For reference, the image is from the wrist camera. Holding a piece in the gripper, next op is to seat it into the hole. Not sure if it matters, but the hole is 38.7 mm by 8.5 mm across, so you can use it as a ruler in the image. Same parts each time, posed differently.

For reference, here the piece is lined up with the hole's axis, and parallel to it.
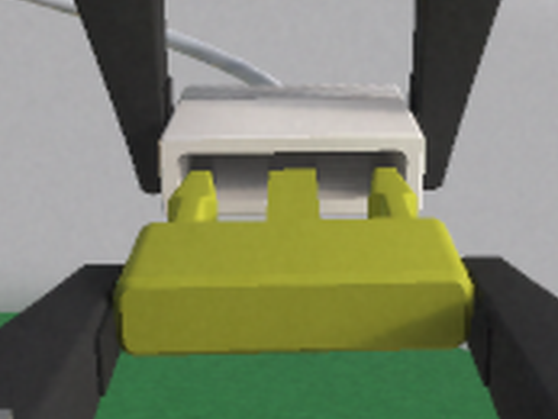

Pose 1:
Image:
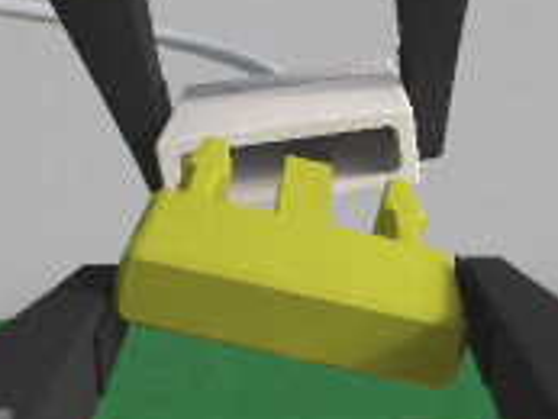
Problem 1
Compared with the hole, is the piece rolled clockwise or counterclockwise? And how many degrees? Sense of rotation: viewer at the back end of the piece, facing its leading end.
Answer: 21 degrees clockwise
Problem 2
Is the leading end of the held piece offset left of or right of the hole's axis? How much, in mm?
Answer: 2.7 mm right
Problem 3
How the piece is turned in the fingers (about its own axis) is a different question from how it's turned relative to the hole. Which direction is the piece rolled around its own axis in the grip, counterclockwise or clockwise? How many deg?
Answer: 14 degrees clockwise
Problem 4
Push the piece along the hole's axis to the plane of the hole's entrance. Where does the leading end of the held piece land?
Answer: [304, 157]
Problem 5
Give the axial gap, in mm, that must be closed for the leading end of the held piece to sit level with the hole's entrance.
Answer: 11.8 mm

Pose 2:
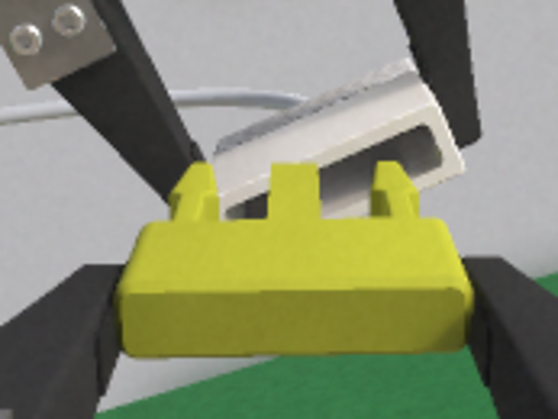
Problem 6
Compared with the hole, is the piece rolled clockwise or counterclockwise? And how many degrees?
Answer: 24 degrees clockwise
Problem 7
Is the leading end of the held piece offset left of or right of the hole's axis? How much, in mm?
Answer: 6.3 mm left
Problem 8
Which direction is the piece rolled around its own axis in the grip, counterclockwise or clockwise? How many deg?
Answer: 0 degrees
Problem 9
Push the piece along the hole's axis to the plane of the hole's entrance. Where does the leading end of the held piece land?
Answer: [294, 164]
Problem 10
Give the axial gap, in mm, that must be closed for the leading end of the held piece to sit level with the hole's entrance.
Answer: 10.0 mm

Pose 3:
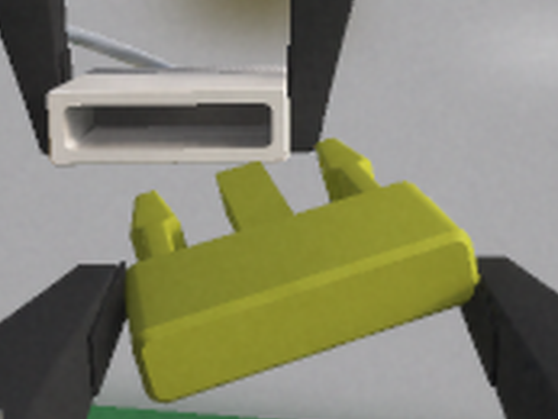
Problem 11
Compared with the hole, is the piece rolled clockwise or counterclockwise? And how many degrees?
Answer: 13 degrees counterclockwise
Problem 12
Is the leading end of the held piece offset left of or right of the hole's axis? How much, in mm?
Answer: 14.8 mm right
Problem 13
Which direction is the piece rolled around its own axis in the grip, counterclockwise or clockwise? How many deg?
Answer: 12 degrees counterclockwise
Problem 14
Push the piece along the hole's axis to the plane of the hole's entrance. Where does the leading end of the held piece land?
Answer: [248, 153]
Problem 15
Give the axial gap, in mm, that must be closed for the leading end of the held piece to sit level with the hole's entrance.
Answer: Unclear from nearly end-on: about 15 to 35 mm. A look from the side would help.

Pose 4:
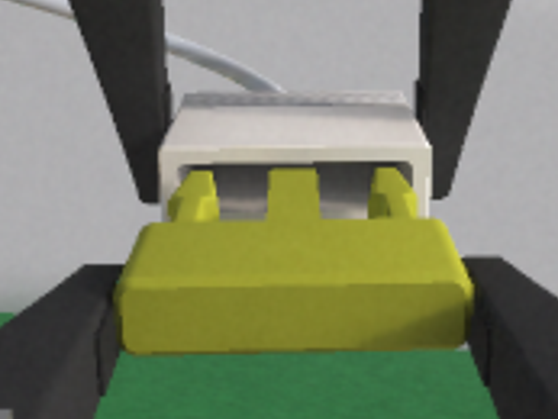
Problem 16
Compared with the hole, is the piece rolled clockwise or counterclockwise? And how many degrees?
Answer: 0 degrees
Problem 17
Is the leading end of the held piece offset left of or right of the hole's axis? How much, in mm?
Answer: 0.3 mm left
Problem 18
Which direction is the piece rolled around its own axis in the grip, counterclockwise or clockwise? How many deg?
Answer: 0 degrees
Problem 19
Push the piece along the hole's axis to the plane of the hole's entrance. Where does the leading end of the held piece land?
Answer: [293, 184]
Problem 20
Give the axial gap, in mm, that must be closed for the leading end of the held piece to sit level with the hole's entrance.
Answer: 2.4 mm

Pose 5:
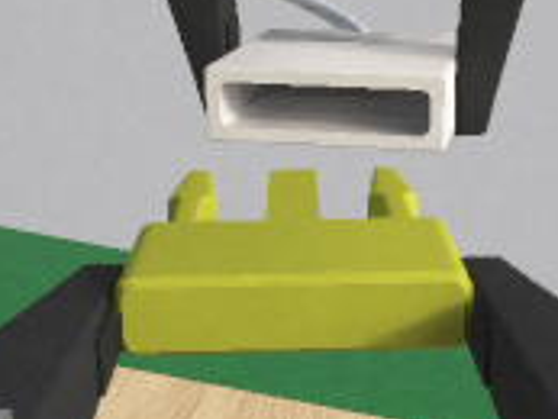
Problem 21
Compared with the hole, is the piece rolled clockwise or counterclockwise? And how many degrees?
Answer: 0 degrees
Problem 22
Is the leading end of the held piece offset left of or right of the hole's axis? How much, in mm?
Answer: 0.1 mm left
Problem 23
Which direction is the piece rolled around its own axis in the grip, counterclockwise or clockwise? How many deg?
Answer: 0 degrees
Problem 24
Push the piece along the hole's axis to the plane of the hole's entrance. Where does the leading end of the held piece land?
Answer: [322, 152]
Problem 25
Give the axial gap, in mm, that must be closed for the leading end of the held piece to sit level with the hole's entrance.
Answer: 21.6 mm

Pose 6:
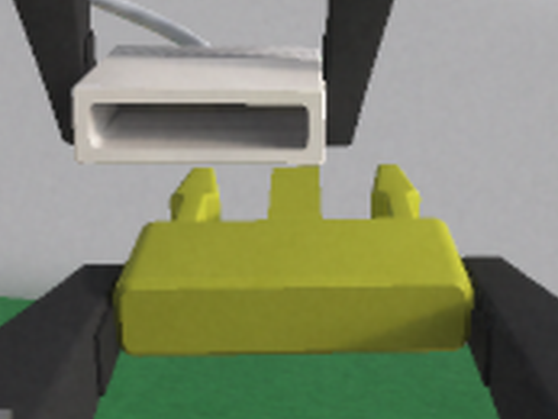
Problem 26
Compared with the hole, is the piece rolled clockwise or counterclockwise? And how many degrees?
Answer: 1 degree counterclockwise
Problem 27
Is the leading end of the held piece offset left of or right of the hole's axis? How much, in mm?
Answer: 17.6 mm right
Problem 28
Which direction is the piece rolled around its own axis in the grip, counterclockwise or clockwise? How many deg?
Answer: 0 degrees
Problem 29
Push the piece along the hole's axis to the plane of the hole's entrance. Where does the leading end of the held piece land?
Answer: [295, 155]
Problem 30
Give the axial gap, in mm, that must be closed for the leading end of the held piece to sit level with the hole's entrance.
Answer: 18.0 mm

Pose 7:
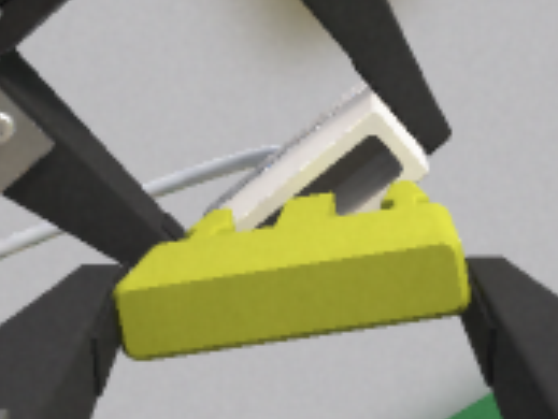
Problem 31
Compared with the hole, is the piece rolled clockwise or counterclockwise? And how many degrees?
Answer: 30 degrees clockwise
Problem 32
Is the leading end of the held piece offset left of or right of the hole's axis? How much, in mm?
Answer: 2.2 mm right
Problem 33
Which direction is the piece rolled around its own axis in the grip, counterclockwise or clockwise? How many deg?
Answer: 9 degrees counterclockwise
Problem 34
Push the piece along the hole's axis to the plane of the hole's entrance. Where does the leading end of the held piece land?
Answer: [313, 214]
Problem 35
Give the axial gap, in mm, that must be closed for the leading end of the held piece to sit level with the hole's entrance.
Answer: 1.0 mm
